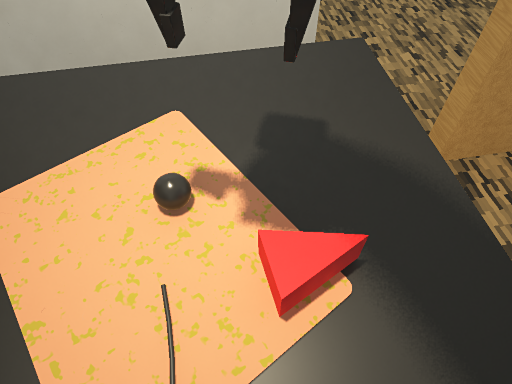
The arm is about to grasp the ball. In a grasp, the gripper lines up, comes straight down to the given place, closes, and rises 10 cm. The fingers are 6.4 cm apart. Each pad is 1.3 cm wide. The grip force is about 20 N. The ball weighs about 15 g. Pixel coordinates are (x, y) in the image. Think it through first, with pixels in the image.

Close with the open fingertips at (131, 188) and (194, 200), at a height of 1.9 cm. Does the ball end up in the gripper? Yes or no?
Way in: clear.
The fingers overlap it by 1.6 cm from their tips.
Width at the pads: 3.5 cm
Once gripped, the pads press on it about 10° from head-on.
Weight: about 15 g
Center of mass: (172, 191), 0.7 cm horizontally from the middle of where it's gripped
The pads can hold that.
Answer: Yes
